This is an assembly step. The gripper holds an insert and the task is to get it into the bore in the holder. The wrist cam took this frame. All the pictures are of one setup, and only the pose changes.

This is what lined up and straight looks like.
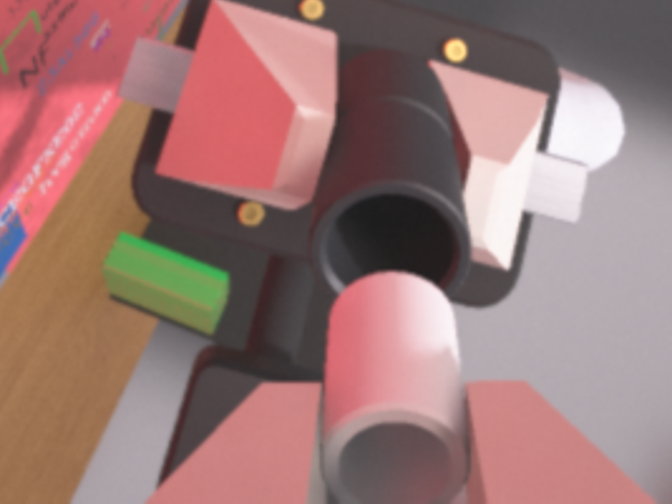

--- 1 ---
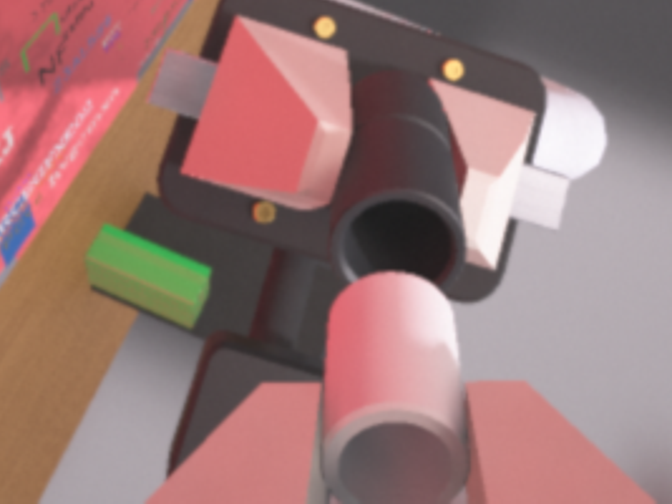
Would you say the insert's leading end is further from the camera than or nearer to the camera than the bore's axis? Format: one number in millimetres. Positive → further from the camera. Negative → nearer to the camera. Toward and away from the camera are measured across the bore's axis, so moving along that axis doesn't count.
-12
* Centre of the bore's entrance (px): [397, 250]

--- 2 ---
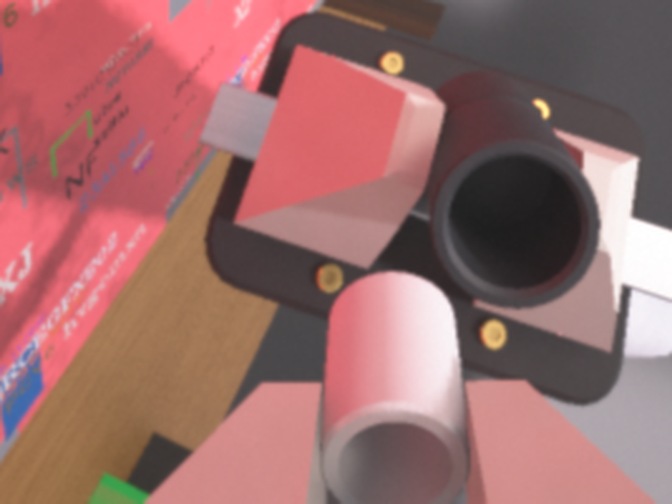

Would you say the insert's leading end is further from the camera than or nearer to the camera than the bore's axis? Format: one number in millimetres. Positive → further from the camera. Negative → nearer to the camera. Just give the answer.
6
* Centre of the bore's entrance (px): [515, 225]

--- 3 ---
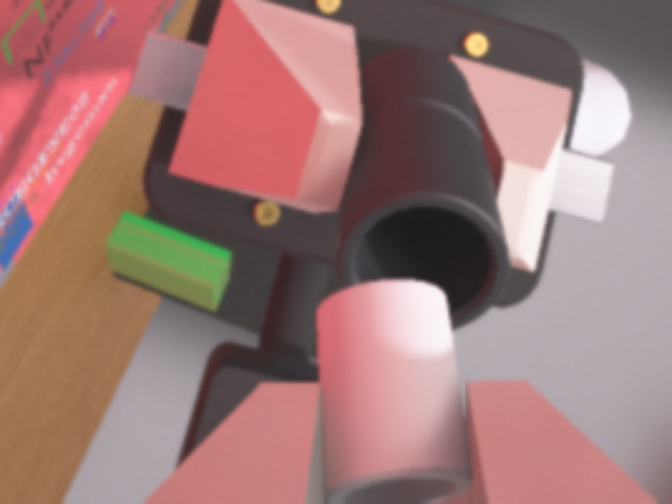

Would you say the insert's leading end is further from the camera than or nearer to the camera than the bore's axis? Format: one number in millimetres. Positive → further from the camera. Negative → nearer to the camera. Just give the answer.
-3
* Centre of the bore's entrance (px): [423, 268]

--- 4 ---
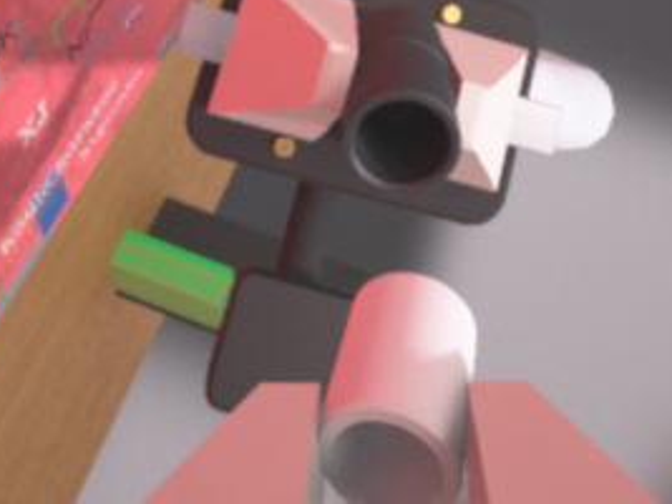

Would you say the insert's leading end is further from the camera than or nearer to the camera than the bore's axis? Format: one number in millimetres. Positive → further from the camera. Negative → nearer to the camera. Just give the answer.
-6
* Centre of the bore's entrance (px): [401, 145]

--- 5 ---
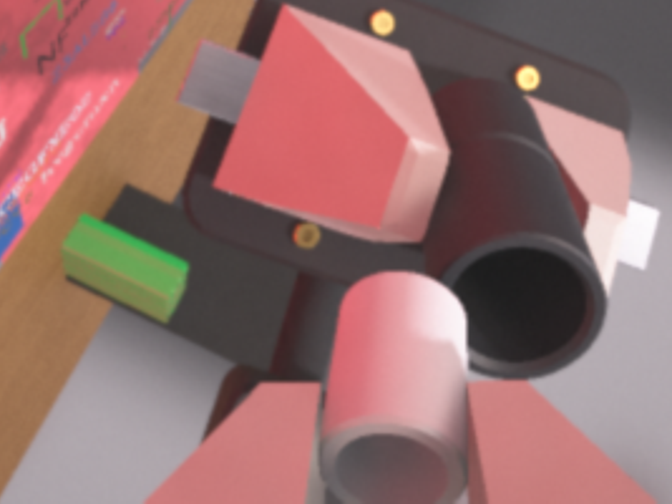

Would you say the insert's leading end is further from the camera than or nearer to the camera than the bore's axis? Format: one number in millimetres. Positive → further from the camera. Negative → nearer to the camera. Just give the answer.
-4
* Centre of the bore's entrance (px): [518, 311]

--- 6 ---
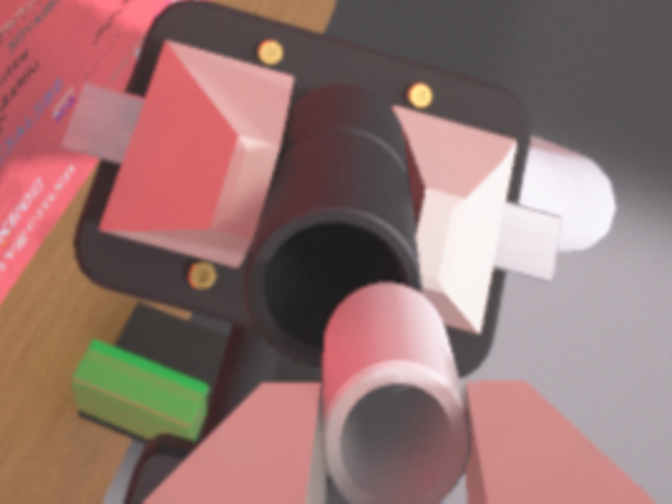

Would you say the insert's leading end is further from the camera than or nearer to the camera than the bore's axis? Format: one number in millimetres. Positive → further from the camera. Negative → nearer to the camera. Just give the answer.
5
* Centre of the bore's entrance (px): [332, 291]

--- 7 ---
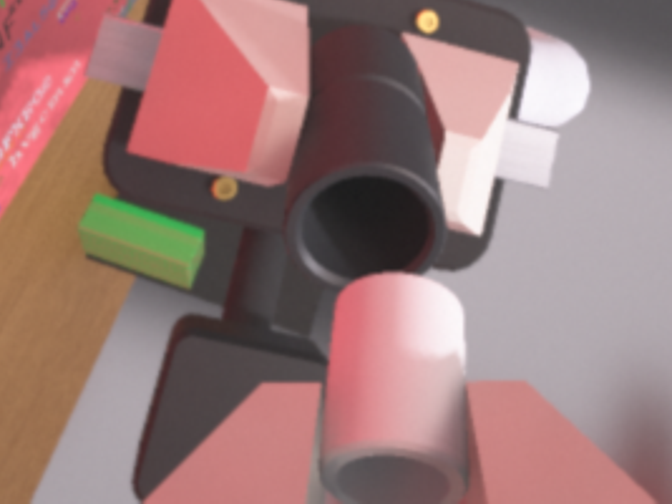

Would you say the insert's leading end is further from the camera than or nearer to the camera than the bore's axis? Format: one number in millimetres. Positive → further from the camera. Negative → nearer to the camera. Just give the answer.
-1
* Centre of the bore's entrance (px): [365, 233]
